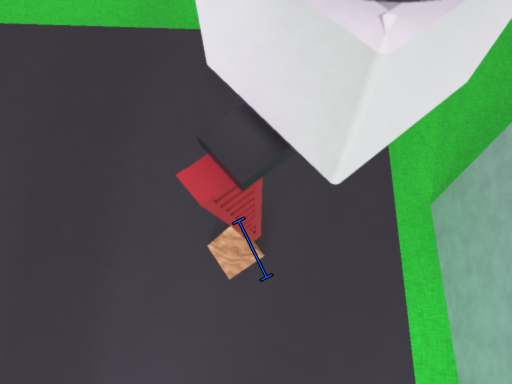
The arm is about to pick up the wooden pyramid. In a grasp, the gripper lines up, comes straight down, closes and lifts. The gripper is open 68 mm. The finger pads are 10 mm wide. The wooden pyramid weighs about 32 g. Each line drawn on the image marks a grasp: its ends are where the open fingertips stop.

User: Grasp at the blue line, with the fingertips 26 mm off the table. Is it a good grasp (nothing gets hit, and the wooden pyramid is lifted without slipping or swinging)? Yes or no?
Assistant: Yes
